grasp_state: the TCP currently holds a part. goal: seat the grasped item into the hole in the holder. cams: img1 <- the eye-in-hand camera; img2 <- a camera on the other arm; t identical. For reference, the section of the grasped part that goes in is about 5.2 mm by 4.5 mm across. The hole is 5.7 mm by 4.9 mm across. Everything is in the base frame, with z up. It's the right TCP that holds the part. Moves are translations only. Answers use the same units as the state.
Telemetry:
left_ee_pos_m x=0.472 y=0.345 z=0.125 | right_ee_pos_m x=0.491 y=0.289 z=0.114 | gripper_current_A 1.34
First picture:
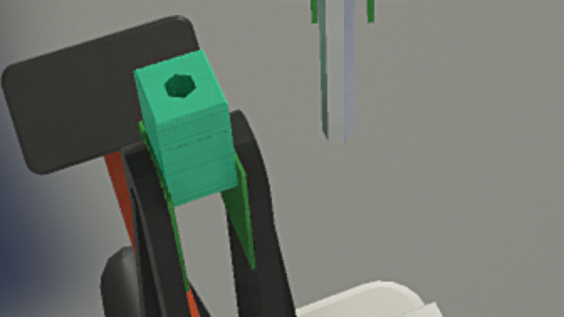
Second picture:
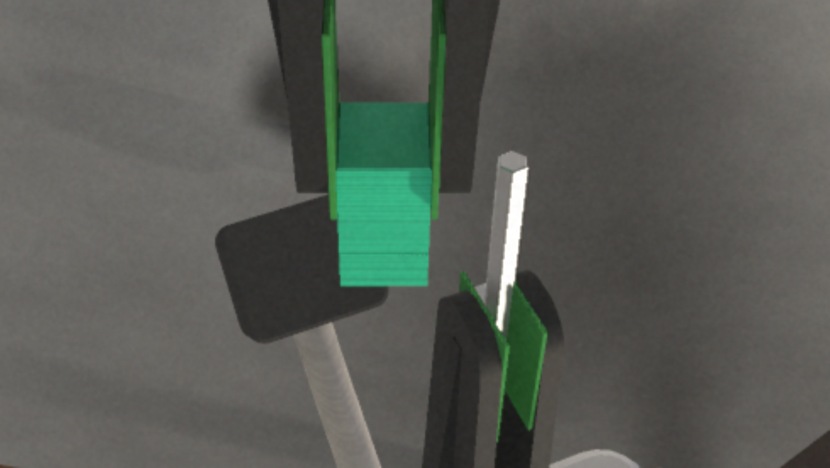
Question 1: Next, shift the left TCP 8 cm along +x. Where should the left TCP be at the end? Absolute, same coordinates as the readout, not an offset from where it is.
x=0.552 y=0.345 z=0.125
